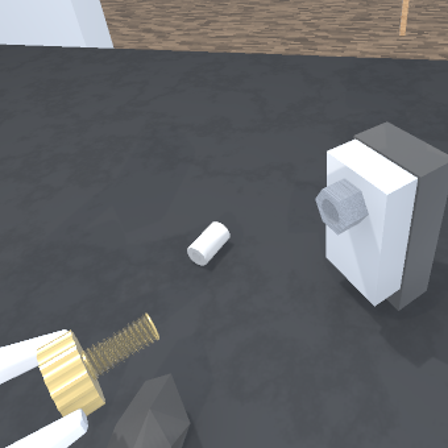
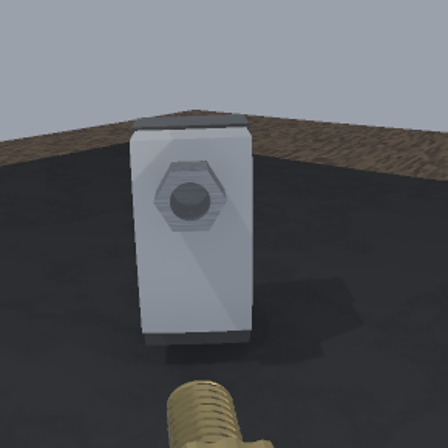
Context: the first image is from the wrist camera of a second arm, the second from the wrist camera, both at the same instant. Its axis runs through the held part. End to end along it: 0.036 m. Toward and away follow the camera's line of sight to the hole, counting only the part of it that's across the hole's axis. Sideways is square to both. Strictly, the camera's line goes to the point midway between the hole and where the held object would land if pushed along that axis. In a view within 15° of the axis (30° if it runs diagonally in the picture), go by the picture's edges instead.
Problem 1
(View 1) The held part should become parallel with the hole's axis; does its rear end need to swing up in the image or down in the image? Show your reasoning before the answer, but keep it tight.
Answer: Tip at (153, 325)
30 mm back along its center line: (72, 375)
If it were straight, that would be at (71, 370)
The difference has a component of 5.3 px down in the image
At about 2.87 px/mm, that's 5.3 / 2.87 = 1.8 mm
Its rear end leans asin(1.8 / 30) = 3° that way, so its tip points up in the image
Final answer: Up

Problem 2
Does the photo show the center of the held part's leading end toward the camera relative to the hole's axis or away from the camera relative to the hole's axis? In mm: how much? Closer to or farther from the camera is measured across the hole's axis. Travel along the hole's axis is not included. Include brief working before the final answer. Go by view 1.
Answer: View 1: tip at (153, 325), hole at (330, 212)
View 2: tip at (199, 403), hole at (190, 201)
Let g be the gap along the axis, d the offset away from view 1's camera, and s the offset downward in view 1
s ≈ 7.7 mm
In view 1 it looks 82.5 mm out along the axis: 0.89 g + 0.46 d - 0.01 s = 82.5
In view 2 it looks 1.7 mm across the axis (right is positive): -0.62 d + 0.79 s = 1.7
Solving: g = 89.1 mm, d = 7.1 mm
Final answer: Away, 7.1 mm

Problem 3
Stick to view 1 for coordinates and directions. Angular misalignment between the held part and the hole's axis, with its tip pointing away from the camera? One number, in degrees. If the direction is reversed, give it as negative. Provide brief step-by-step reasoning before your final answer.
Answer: If it were straight, the held part would be seen about 89° from end-on
It's seen about 86° from end-on
Its rear end leans 89 - 86 = 3° toward the camera, so its tip points away from the camera
Final answer: 3

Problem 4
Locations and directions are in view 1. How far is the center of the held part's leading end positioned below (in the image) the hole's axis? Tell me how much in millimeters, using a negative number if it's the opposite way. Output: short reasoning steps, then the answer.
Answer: Tip at (153, 325), hole at (330, 212)
Gap along the axis ≈ 89.5 mm
Pushed straight in, it lands at (331, 229)
Its miss has a component of 15.9 px down in the image
Scale that way ≈ 2.07 px/mm
Offset = 15.9 / 2.07 = 7.7 mm
Final answer: 7.7
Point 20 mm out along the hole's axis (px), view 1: (296, 229)
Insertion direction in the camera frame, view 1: [0.82, -0.34, 0.46]
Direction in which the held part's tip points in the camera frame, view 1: [0.77, -0.38, 0.52]
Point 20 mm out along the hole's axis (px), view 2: (190, 222)
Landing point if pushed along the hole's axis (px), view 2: (195, 230)

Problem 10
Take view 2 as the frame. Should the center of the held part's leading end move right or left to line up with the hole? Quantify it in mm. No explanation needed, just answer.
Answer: Left, 1.5 mm
